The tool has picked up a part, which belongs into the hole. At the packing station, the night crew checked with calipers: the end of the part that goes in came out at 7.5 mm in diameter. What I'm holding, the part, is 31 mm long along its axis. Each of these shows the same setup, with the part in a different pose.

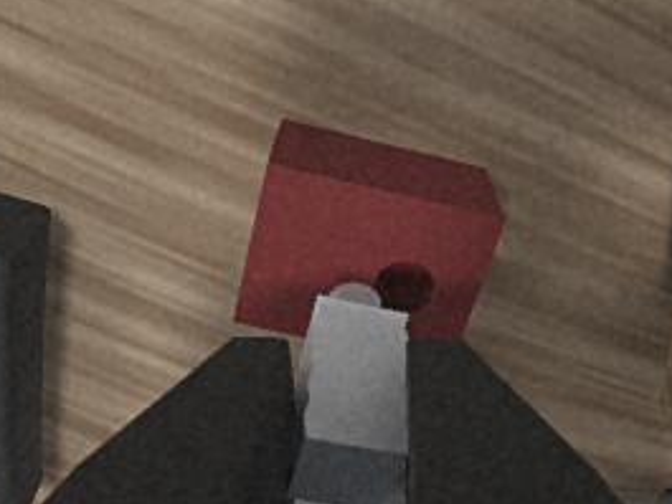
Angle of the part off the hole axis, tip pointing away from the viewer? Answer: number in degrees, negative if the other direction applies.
-7

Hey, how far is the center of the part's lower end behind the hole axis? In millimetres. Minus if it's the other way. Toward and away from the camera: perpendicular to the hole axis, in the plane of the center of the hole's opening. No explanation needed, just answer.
+1
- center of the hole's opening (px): [403, 288]
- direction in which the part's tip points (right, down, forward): [0.01, -0.44, 0.90]
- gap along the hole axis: 3 mm

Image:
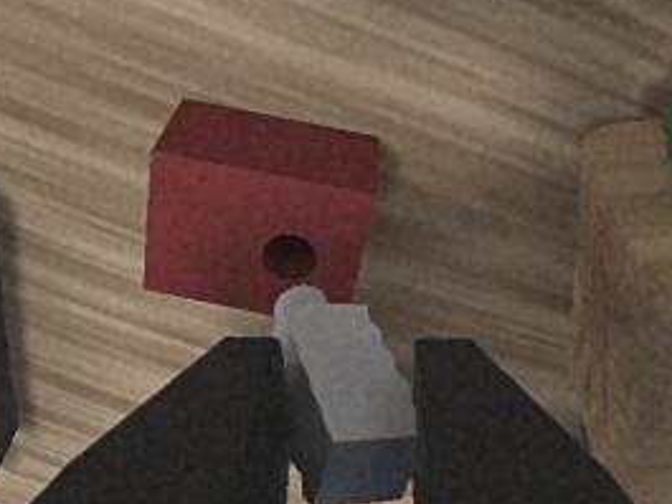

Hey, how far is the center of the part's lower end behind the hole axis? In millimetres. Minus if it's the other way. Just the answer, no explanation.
-1
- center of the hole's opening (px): [289, 258]
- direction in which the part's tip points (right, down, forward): [-0.33, -0.42, 0.85]
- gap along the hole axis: 12 mm

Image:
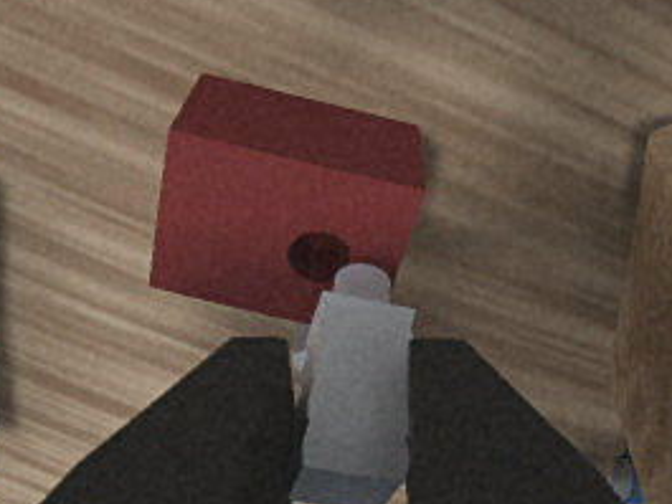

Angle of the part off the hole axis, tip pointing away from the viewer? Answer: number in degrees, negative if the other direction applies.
-14

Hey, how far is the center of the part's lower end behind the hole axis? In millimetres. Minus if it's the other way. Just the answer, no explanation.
+2
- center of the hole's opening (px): [319, 258]
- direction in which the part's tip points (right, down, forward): [0.06, -0.65, 0.76]
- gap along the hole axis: 1 mm

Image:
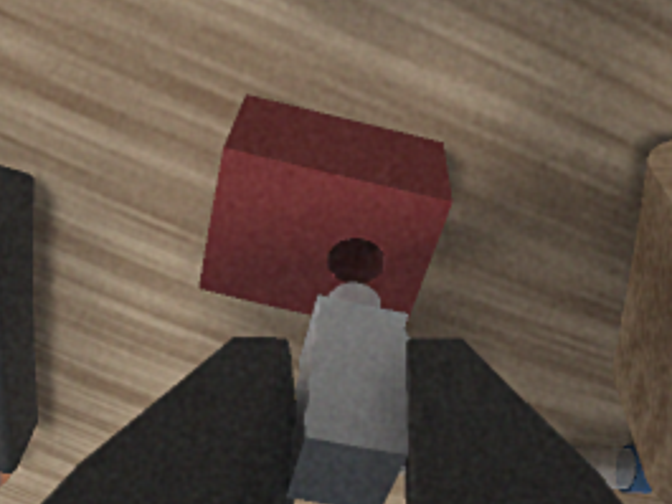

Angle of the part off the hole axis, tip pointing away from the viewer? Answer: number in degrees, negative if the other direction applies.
0

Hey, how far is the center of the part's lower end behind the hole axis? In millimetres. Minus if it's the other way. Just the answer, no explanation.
0
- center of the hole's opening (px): [356, 262]
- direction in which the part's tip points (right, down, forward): [0.01, -0.44, 0.90]
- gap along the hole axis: 10 mm

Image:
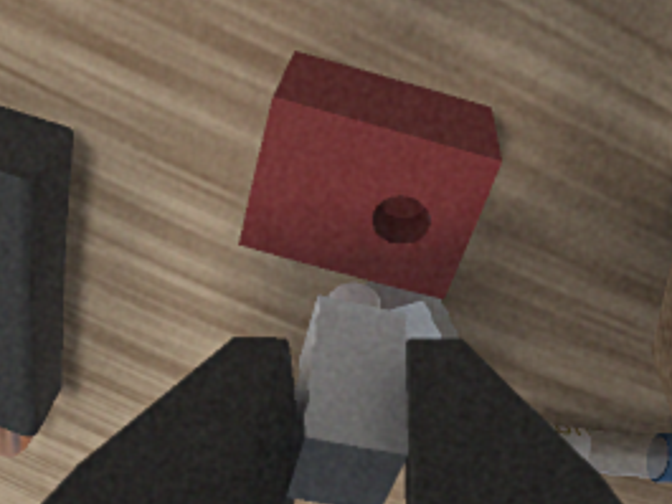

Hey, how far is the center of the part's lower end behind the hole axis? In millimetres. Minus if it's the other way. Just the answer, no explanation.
+7
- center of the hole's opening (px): [401, 221]
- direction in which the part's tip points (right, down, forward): [0.01, -0.44, 0.90]
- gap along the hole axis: 12 mm
